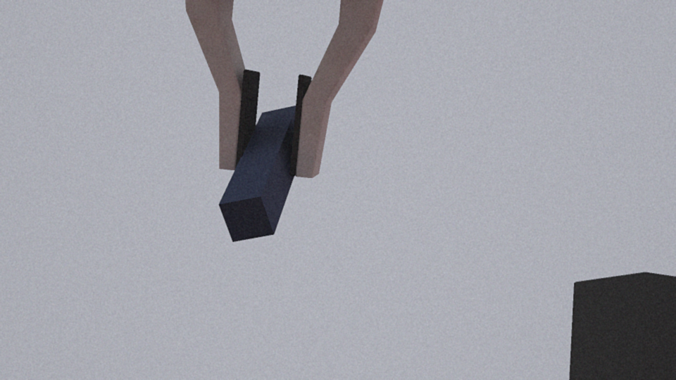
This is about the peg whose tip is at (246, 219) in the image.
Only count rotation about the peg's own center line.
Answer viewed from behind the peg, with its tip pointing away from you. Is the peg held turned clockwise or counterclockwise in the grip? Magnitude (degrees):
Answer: 18° clockwise
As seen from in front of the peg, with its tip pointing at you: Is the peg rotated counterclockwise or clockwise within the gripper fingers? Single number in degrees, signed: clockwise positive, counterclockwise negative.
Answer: -18
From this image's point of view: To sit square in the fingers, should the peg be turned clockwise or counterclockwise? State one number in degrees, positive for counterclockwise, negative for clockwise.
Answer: -18
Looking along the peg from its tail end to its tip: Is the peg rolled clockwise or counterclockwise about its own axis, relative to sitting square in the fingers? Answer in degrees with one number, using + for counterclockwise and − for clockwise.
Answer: -18
